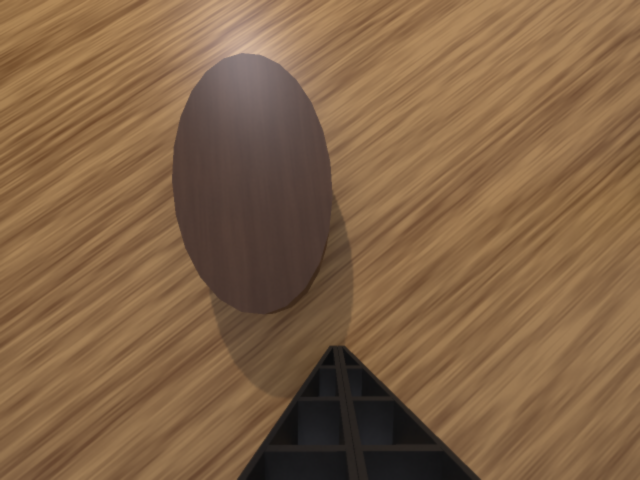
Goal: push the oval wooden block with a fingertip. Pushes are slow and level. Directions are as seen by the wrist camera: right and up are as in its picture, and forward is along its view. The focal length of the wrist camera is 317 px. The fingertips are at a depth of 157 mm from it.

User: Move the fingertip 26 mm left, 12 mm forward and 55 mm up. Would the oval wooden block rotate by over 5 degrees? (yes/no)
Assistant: no

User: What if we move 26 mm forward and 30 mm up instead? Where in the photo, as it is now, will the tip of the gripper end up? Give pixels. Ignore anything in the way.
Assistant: (334, 290)
